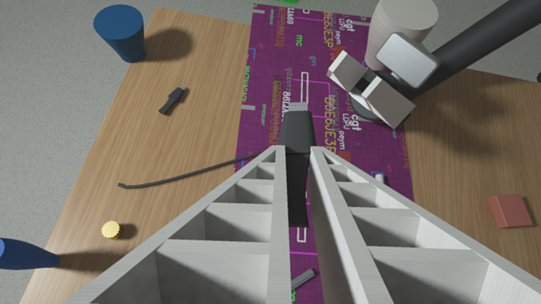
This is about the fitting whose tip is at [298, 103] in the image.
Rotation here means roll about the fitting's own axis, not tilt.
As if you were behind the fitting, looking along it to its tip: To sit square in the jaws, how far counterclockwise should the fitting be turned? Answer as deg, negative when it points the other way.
-9
